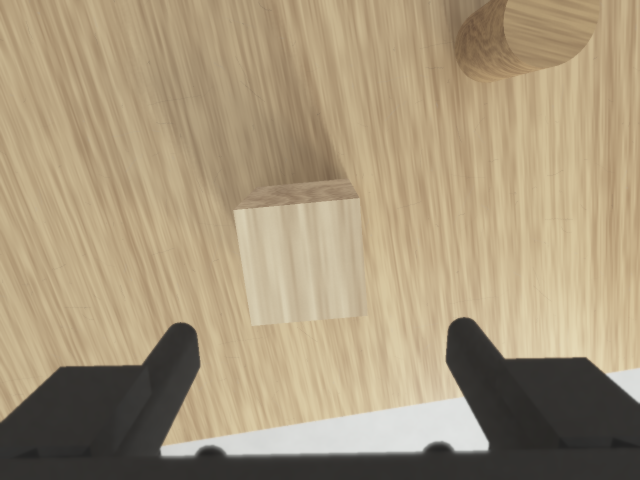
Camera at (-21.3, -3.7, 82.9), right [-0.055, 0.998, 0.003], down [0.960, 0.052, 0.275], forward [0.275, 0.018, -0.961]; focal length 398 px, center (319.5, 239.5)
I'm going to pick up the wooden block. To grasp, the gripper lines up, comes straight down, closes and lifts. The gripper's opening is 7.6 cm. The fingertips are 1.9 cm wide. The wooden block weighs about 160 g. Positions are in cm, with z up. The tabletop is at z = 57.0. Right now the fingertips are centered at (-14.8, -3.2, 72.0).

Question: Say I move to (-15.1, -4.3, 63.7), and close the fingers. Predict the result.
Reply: It's held firmly, and lifts cleanly.

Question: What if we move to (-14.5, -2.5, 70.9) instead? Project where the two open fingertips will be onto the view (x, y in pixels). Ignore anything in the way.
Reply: (230, 338) and (456, 334)

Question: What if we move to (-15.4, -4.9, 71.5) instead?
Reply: (151, 320) and (392, 315)

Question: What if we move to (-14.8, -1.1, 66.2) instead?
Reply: (284, 281) and (452, 278)

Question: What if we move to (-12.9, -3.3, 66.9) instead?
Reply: (231, 322) and (402, 319)
